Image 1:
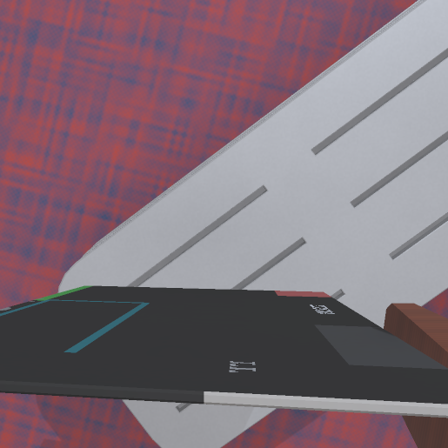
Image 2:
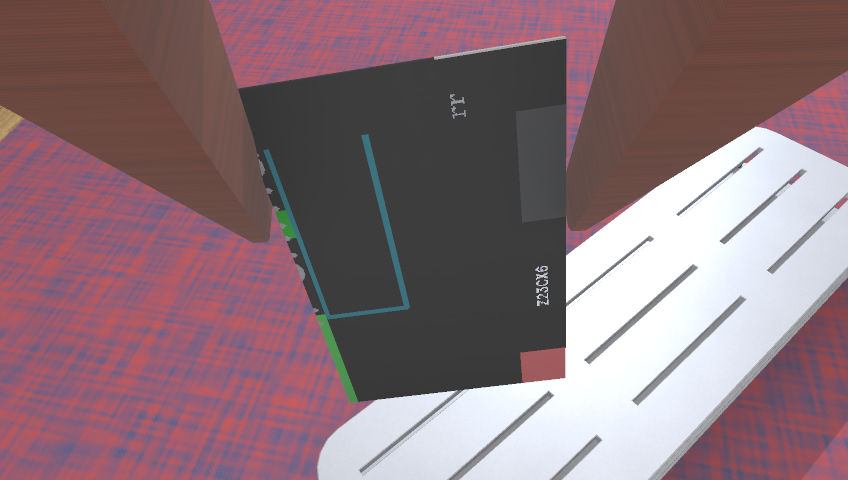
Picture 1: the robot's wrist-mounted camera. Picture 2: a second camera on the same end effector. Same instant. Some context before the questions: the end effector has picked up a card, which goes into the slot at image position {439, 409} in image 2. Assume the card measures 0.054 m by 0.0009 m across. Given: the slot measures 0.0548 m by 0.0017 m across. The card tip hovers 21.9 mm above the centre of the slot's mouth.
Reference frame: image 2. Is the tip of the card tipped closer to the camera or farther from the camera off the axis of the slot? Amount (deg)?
8° closer
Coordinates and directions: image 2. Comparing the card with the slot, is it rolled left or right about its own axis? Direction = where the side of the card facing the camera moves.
Left
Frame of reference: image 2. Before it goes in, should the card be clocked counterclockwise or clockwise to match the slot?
counterclockwise
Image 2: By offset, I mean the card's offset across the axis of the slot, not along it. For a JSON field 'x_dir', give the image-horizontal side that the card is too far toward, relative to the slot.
right
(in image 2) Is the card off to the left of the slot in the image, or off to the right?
It's off to the right.
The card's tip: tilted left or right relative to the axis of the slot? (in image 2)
Right
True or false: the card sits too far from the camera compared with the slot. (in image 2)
False
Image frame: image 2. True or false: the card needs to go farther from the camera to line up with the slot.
True
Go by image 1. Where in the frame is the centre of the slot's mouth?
(181, 250)
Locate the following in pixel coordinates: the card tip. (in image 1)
(200, 290)
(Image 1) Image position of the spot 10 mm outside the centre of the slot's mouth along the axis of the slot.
(181, 256)
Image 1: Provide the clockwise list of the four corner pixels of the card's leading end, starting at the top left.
(91, 285), (316, 291), (316, 295), (91, 289)
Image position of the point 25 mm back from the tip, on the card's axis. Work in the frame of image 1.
(190, 302)
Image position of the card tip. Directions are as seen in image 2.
(456, 389)
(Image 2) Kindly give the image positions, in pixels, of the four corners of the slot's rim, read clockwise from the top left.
(361, 468), (504, 352), (508, 356), (364, 473)
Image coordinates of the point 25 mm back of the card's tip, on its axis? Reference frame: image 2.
(443, 322)
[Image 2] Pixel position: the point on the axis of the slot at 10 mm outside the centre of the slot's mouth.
(438, 392)
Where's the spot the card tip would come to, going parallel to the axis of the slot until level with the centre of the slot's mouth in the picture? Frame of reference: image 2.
(456, 426)
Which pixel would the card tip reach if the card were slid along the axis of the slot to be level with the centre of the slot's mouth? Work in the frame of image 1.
(198, 270)
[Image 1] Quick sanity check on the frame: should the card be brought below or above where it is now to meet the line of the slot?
Above
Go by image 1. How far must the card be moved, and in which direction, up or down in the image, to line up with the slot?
5.5 mm up
